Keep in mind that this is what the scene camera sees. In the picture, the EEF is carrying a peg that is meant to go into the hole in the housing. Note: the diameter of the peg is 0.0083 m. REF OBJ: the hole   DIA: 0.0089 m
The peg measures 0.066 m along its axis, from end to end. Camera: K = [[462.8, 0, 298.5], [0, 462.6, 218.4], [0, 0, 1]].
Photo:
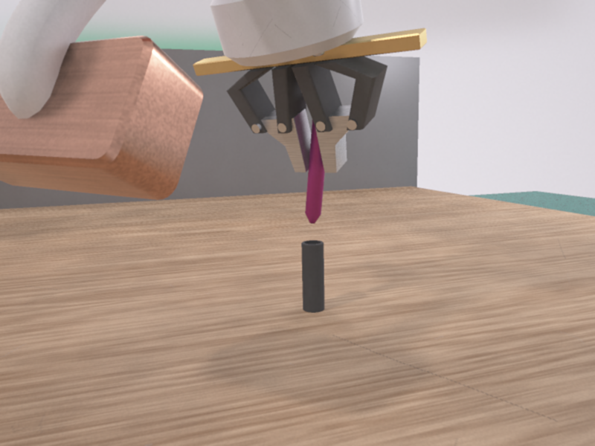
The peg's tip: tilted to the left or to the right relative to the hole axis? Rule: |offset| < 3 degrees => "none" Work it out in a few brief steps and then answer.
Tip at [312, 222]
30 mm back along its center line: [317, 165]
If it were straight, that would be at [311, 164]
The difference has a component of 5.7 px to the right
At about 2.0 px/mm, that's 5.7 / 2.0 = 2.8 mm
Its top leans asin(2.8 / 30) = 5° that way, so its tip points to the left
Answer: Left
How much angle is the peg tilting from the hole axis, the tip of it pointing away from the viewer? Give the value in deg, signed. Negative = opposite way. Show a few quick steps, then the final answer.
If it were straight, the peg would be seen about 80° from end-on
It's seen about 74° from end-on
Its top leans 80 - 74 = 6° toward the viewer, so its tip points away from the viewer
Answer: 6
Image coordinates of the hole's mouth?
[312, 242]
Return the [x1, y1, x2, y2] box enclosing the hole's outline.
[304, 240, 321, 244]
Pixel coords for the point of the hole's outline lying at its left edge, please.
[303, 242]
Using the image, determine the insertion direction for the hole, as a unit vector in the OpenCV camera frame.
[0.02, 0.99, 0.17]
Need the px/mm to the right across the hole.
1.9
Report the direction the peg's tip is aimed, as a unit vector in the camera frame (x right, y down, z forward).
[-0.07, 0.96, 0.28]
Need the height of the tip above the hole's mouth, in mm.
10.2 mm
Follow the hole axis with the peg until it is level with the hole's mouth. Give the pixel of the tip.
[312, 242]
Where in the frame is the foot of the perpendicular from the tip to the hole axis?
[312, 222]
